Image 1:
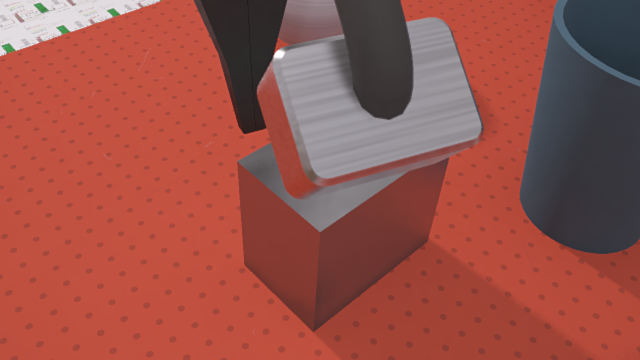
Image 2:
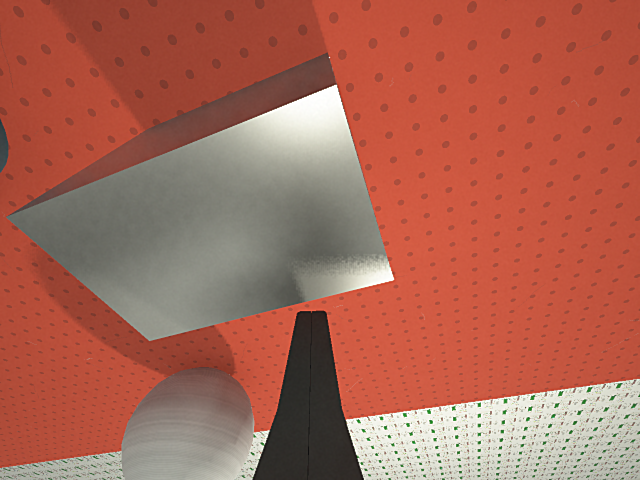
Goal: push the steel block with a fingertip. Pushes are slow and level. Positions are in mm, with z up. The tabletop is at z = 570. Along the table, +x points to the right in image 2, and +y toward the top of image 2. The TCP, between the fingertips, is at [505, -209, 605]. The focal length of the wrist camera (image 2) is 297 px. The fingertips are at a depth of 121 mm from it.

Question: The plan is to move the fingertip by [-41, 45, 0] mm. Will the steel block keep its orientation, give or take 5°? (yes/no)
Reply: no

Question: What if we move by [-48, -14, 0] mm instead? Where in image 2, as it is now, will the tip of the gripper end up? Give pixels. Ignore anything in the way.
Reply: [201, 335]

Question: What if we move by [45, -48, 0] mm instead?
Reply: [402, 376]

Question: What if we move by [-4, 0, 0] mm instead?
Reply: [301, 314]

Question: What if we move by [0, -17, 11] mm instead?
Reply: [312, 363]

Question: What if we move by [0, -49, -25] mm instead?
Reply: [314, 335]
